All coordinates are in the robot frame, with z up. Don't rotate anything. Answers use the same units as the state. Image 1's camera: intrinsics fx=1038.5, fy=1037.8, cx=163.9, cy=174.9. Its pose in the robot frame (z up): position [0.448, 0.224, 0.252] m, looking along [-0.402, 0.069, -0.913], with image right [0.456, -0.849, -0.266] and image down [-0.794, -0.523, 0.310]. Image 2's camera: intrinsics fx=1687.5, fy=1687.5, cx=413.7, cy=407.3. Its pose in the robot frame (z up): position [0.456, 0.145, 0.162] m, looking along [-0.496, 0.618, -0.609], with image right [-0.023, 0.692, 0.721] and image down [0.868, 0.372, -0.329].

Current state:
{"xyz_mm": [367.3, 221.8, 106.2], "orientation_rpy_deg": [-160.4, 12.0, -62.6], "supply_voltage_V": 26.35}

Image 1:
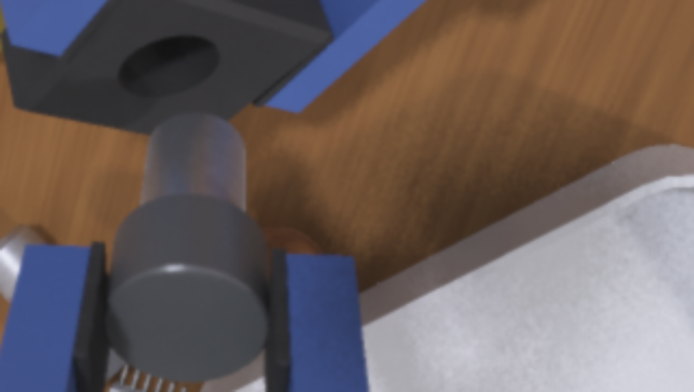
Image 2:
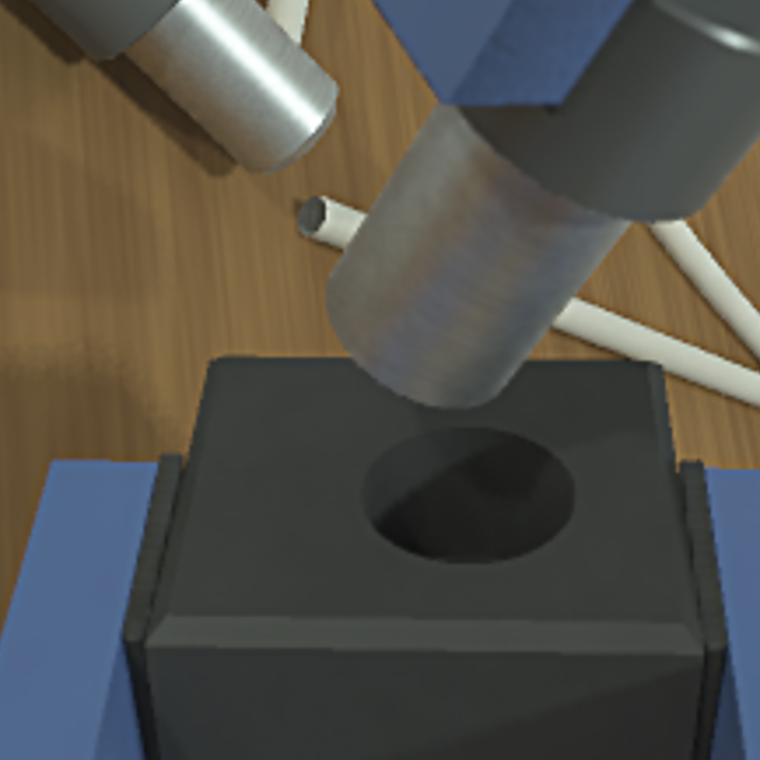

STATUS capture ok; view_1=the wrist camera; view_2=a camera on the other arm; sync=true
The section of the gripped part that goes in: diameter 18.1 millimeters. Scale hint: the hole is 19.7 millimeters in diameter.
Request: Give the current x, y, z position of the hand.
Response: [367.3, 221.8, 106.2]
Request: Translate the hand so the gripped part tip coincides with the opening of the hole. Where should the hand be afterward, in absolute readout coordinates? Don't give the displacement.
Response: [376.4, 233.8, 102.4]
